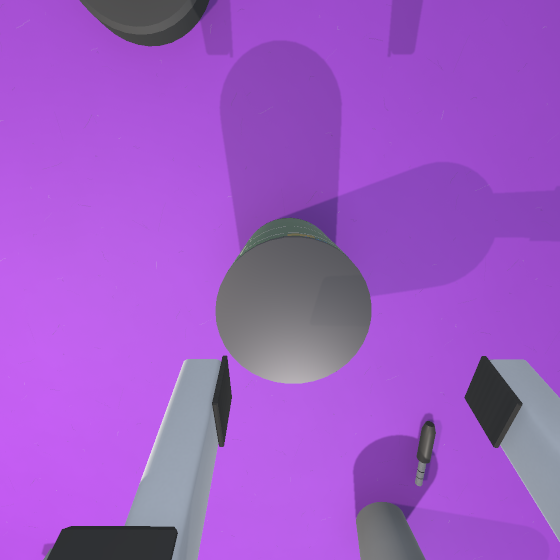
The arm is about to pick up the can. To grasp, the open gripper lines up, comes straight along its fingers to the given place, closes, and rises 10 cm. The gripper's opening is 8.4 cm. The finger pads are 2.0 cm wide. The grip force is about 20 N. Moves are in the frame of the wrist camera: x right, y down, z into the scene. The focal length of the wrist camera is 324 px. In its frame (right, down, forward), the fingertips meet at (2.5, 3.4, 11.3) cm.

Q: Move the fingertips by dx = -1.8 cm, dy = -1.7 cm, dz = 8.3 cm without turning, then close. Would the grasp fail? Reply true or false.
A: false
